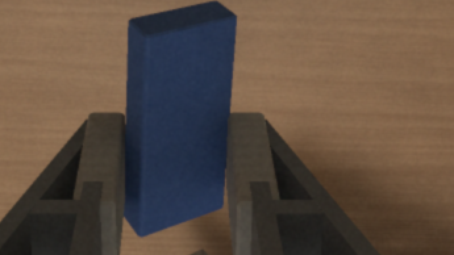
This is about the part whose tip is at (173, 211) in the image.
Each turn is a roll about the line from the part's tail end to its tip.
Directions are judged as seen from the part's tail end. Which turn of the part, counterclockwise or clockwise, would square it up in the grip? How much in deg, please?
30° clockwise
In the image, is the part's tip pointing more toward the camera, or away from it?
away
